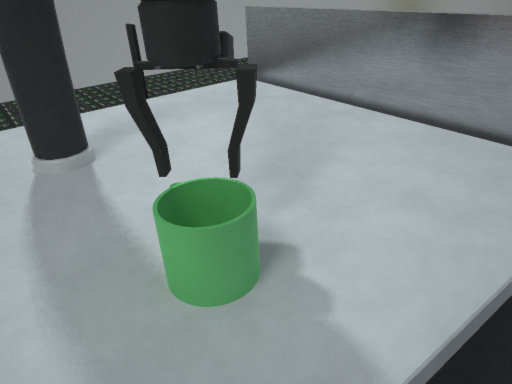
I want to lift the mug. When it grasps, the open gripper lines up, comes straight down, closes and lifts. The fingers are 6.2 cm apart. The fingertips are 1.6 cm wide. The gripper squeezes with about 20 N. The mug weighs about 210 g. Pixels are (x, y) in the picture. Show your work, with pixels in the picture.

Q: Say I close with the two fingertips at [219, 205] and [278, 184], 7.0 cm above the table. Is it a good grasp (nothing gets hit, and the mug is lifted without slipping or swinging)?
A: Way in: clear.
The fingers overlap it by 0.8 cm from their tips.
Width at the pads: 0.4 cm
Once gripped, the pads press on it about 10° from head-on.
Weight: about 210 g
Center of mass: [207, 241], 4.1 cm horizontally from the middle of where it's gripped
The pads can hold that.
Answer: Yes
